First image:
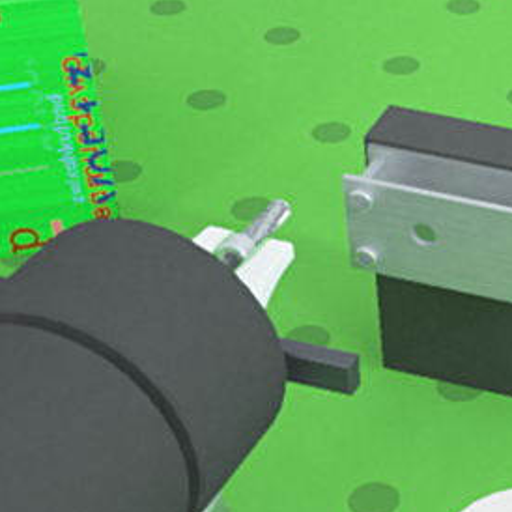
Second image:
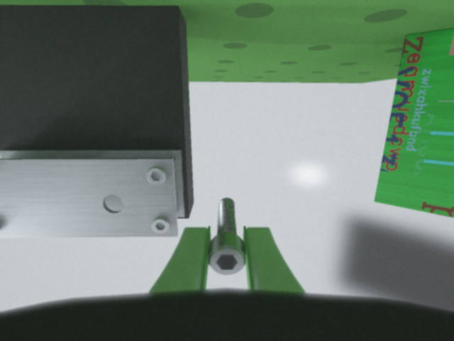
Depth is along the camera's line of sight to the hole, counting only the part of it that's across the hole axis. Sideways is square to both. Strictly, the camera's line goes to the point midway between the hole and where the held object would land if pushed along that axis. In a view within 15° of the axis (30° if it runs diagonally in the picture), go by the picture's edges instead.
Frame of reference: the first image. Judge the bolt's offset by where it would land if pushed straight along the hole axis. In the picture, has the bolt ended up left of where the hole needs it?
Yes
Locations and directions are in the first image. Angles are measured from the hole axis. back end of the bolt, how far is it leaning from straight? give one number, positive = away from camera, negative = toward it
-4.7°
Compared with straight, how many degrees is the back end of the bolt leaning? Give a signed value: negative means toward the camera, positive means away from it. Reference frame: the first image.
-4.7°
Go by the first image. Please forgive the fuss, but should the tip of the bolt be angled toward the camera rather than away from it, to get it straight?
Yes
